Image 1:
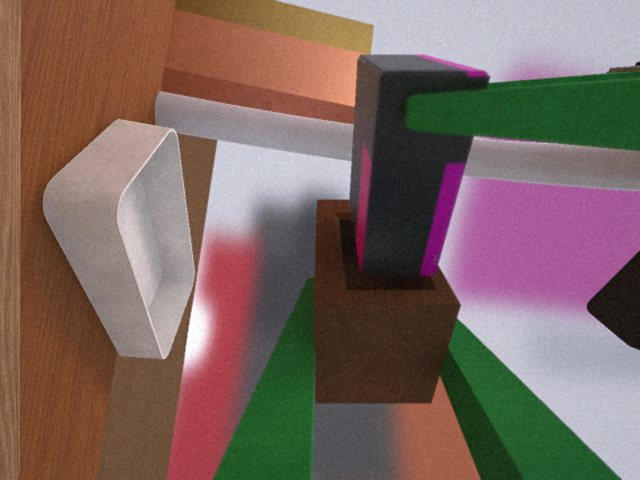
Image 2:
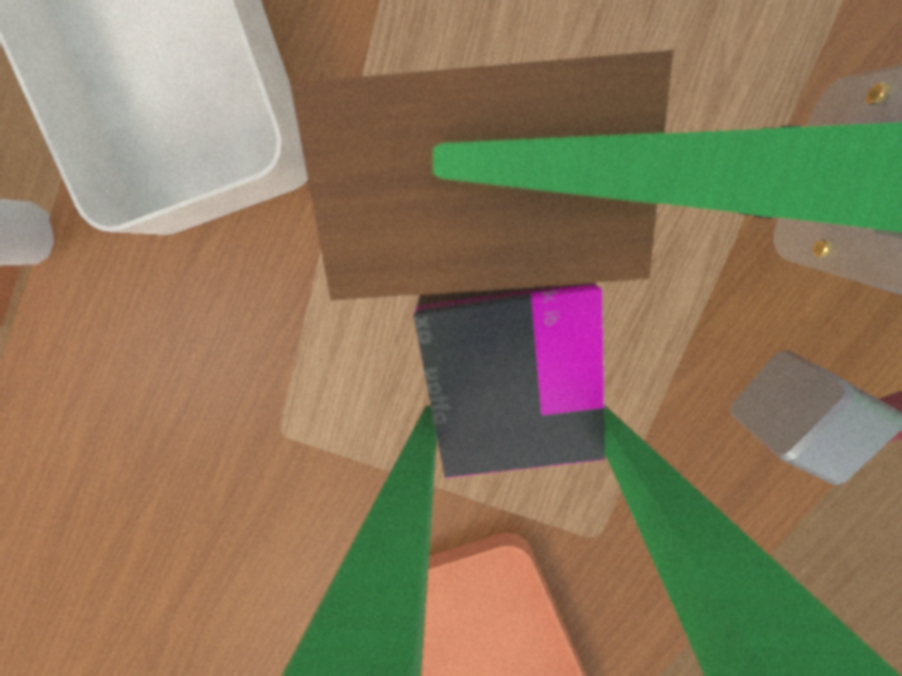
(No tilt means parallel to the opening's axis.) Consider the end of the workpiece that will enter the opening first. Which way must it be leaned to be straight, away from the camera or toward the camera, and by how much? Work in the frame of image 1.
Toward the camera, 4.3°
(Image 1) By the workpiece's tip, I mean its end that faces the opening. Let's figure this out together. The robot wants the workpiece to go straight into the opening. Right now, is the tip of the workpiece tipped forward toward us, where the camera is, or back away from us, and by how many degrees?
Back away from us, 4.3 degrees.
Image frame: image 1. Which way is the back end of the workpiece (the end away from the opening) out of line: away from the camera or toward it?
Toward it
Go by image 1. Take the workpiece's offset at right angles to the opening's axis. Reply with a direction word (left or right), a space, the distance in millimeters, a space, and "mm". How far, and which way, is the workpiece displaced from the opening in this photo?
right 3 mm
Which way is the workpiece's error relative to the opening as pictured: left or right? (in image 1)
Right
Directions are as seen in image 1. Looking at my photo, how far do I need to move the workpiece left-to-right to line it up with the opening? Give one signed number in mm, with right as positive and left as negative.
-3 mm
